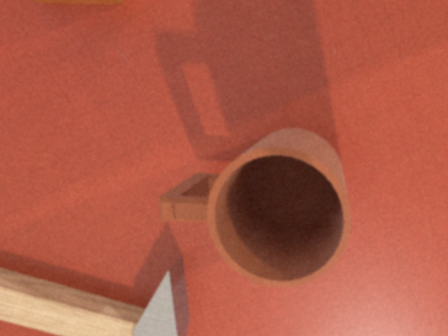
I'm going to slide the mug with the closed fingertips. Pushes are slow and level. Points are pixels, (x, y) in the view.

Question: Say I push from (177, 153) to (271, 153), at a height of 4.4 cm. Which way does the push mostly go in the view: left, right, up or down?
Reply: right

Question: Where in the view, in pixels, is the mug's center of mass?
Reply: (278, 195)

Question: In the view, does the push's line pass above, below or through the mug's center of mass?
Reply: Above it

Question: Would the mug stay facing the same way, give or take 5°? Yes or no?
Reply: No
